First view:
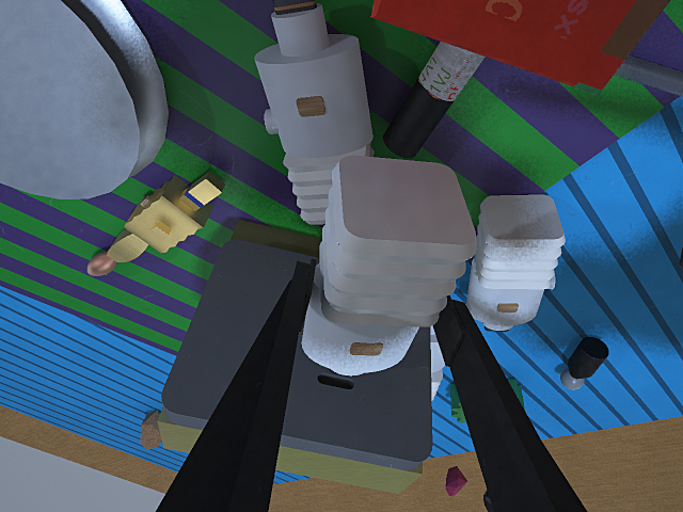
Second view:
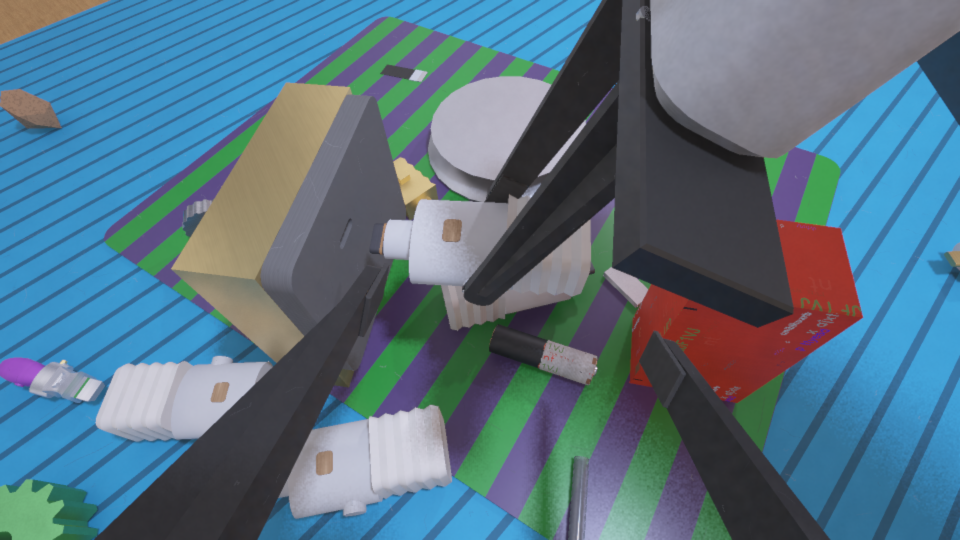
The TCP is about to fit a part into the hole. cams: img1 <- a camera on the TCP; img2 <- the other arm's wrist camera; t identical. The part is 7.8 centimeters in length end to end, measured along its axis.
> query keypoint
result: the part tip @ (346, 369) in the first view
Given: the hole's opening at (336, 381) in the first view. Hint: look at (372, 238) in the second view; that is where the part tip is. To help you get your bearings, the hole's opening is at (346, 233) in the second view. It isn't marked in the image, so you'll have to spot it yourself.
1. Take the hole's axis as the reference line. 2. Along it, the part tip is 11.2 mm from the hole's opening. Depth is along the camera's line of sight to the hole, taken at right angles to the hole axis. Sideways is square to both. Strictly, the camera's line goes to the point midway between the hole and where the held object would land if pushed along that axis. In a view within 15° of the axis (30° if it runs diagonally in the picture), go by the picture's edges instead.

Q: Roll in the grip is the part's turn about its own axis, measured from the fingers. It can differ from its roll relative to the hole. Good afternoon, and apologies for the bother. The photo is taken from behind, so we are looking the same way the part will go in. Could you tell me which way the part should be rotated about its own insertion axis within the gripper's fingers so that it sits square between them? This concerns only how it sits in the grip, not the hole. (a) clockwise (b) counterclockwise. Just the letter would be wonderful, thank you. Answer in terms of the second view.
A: a
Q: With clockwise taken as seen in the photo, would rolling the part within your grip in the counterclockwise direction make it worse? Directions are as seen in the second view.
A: Yes
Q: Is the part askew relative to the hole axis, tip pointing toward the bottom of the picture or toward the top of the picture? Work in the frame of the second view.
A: down
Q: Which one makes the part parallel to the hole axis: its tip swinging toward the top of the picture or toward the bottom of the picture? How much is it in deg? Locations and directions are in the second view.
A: 3° up
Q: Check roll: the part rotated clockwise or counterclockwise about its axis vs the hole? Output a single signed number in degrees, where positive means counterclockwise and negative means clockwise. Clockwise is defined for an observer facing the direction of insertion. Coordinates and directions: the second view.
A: 10
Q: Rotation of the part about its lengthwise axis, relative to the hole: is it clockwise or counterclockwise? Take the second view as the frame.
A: counterclockwise
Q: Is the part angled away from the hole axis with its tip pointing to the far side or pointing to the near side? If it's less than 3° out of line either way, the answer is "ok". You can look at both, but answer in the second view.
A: ok
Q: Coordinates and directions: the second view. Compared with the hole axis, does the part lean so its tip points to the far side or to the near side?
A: near side
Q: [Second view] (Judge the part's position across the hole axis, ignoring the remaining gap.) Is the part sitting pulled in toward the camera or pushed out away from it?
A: Pulled in toward the camera, 1 mm.
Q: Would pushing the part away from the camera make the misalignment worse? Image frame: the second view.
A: No
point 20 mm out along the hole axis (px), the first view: (348, 354)
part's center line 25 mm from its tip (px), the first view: (359, 330)
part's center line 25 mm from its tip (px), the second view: (438, 241)
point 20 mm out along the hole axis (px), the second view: (396, 238)
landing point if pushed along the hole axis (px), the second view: (344, 235)
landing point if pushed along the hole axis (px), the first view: (339, 383)
